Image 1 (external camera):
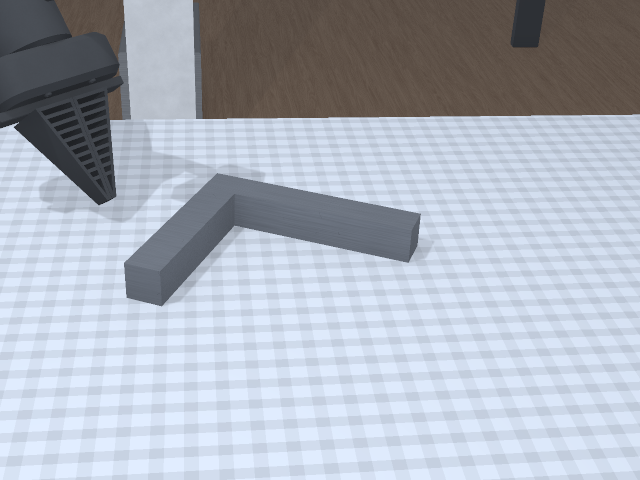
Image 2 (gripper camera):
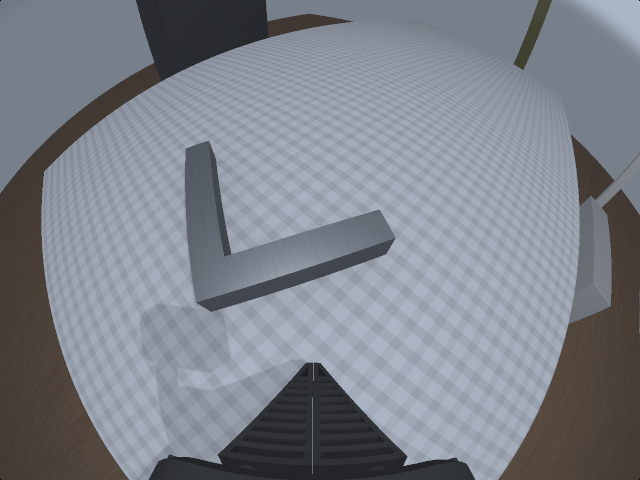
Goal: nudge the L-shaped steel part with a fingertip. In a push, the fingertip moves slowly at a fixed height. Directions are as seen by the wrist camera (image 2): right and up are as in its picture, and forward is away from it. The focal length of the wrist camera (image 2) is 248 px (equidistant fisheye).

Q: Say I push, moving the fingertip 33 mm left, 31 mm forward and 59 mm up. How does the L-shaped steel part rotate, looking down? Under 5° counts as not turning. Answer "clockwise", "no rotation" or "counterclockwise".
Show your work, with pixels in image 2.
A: The push goes from [313, 371] to [260, 257].
In image 2, it goes mostly up.
The center of mass is at [244, 228].
The push's line passes through the center of mass.
Pushing up, through the center of mass, slides it with almost no turn.
Answer: no rotation

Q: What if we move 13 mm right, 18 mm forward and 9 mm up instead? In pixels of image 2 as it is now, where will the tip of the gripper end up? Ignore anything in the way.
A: [336, 343]

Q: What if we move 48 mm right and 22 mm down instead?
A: [396, 398]

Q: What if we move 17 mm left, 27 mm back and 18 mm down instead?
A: [275, 428]
